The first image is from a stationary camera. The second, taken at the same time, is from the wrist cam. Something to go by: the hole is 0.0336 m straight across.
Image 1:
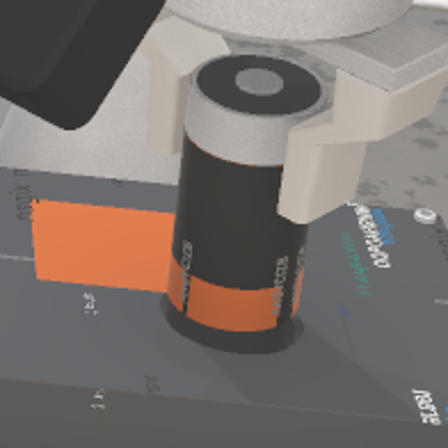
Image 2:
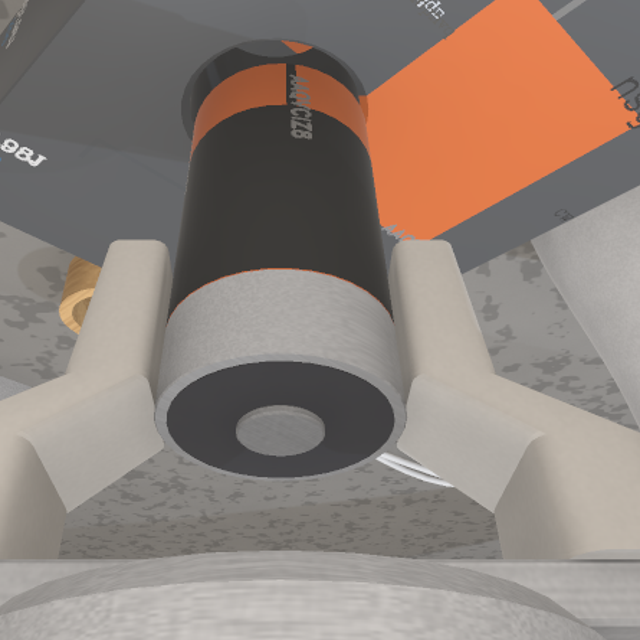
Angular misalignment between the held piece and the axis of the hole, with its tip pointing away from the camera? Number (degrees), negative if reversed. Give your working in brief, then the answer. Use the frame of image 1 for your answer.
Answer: If it were straight, the held piece would be seen about 62° from end-on
It's seen about 57° from end-on
Its tail end leans 62 - 57 = 5° towards the camera, so its tip points away from the camera
=> 5

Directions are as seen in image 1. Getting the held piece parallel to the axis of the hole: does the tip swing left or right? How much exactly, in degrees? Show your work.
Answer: Tip at (232, 295)
50 mm back along its center line: (253, 124)
If it were straight, that would be at (267, 117)
The difference has a component of 12.1 px left
At about 4.18 px/mm, that's 12.1 / 4.18 = 2.9 mm
Its tail end leans asin(2.9 / 50) = 3° that way, so its tip points right
=> 3° left

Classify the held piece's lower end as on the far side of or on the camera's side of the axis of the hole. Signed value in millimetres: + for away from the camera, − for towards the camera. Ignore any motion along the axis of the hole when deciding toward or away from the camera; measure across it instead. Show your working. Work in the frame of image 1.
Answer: Image 1: tip at (232, 295), hole at (231, 316)
Image 2: tip at (280, 137), hole at (274, 116)
Let g be the gap along the axis, d the offset away from image 1's camera, and s the offset to the right in image 1
s ≈ -0.8 mm
In image 1 it looks 5.3 mm out along the axis: 0.88 g + 0.48 d = 5.3
In image 2 it looks 1.1 mm across the axis (right is positive): 0.57 d - 0.82 s = 1.1
Solving: g = 5.6 mm, d = 0.8 mm
=> 0.8
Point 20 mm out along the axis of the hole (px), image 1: (245, 247)
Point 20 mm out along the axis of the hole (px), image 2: (274, 193)
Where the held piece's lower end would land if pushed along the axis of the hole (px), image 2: (280, 117)
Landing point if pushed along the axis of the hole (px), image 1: (228, 314)

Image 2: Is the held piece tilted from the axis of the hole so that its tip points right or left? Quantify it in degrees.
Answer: 0°
